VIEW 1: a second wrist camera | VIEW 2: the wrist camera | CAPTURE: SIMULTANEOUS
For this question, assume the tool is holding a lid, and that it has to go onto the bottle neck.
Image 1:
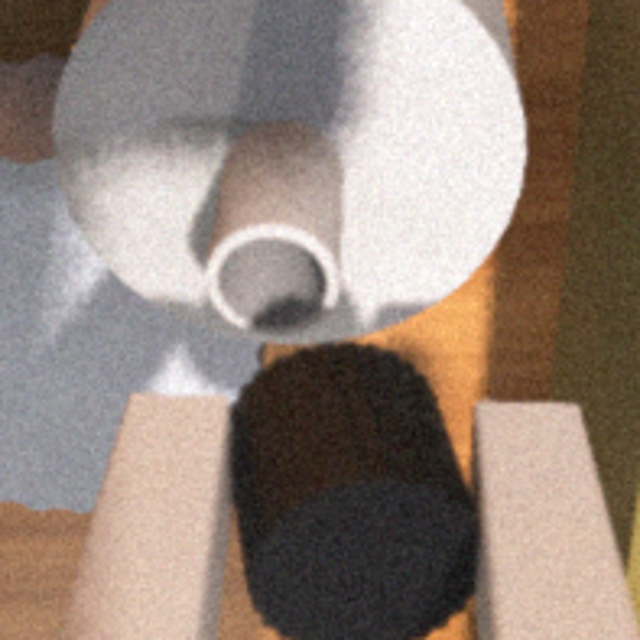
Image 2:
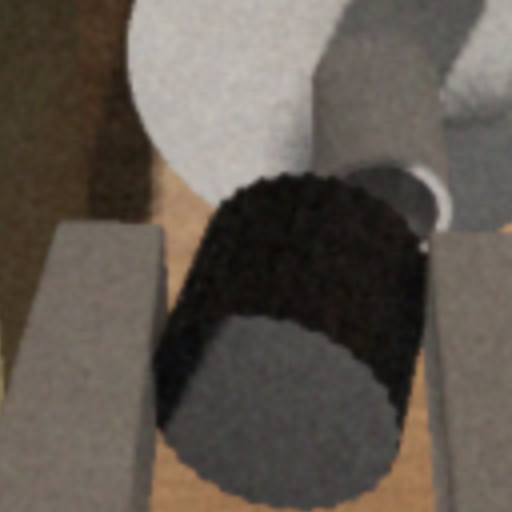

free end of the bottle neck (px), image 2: (380, 212)
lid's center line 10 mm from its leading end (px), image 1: (353, 515)

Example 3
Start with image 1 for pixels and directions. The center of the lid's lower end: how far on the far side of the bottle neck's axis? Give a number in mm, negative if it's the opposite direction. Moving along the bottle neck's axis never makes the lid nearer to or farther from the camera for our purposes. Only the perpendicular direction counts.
+4.6

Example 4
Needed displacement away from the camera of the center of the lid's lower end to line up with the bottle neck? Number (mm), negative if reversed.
-4.6
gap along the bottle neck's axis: 12.8 mm
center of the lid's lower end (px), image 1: (331, 427)
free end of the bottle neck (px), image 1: (272, 282)

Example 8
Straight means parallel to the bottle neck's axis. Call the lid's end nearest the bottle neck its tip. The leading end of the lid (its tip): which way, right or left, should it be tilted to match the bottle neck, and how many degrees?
Right, 11°

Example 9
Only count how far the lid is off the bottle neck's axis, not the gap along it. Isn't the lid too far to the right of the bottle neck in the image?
Yes

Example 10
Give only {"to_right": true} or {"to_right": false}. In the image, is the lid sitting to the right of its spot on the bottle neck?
{"to_right": true}
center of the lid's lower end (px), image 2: (315, 267)
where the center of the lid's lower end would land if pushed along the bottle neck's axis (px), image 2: (315, 162)
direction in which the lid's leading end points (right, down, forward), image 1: [-0.09, -0.50, 0.86]
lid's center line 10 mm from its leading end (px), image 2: (287, 358)
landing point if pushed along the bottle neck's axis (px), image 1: (335, 330)
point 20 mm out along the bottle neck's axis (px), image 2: (389, 388)
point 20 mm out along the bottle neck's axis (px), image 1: (256, 436)

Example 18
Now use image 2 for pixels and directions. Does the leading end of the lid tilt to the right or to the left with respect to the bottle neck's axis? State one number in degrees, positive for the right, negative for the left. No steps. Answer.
+11

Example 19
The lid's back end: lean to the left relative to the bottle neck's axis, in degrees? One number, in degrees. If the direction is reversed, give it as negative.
+11
